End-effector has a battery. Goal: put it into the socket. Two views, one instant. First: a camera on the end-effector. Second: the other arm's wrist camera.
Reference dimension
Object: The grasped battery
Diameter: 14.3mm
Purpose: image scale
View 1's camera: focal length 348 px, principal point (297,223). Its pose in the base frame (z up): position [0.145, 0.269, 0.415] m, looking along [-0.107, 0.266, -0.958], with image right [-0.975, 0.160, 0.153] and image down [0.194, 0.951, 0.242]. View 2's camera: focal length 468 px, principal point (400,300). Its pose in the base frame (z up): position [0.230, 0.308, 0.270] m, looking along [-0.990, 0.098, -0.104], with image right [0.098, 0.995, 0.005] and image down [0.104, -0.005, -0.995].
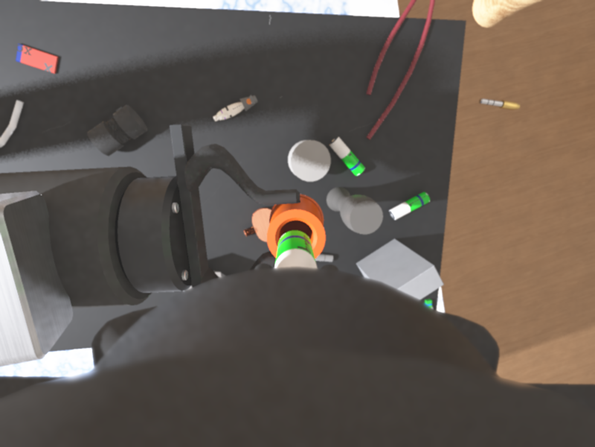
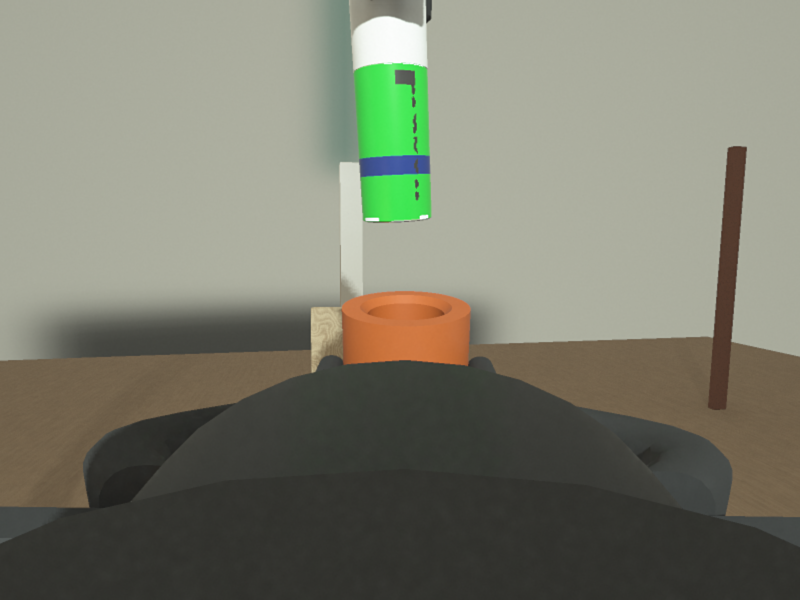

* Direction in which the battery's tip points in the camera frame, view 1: [-0.02, -0.20, 0.98]
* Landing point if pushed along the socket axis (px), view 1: (295,234)
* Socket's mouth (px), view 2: (406,306)

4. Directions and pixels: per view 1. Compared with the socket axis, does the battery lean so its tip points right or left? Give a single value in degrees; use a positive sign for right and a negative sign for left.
-1
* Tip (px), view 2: (397,220)

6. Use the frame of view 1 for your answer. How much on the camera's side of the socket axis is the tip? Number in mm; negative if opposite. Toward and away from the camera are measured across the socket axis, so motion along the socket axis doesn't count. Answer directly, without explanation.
1.9

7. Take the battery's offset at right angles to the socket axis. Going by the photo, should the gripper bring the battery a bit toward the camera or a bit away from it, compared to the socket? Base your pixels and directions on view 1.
A bit away from the camera, 1.9 mm.
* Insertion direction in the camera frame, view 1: [0.00, -0.25, 0.97]
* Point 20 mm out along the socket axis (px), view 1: (295,252)
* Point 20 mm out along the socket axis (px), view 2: (406,213)
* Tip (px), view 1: (294,246)
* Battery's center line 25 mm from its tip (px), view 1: (295,265)
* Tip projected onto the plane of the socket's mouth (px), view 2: (397,306)
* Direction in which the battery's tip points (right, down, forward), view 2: [0.04, 0.97, 0.23]

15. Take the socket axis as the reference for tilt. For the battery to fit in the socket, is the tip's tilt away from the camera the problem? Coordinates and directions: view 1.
Yes

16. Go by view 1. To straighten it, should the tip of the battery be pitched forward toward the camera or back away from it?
The tip should be pitched forward toward the camera.
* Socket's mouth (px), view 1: (296,238)

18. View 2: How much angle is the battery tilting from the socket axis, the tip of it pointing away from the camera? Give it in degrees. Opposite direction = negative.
-1

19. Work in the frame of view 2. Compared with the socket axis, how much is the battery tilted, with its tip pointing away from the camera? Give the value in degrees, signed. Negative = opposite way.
-1

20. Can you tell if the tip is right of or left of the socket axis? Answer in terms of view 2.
Left
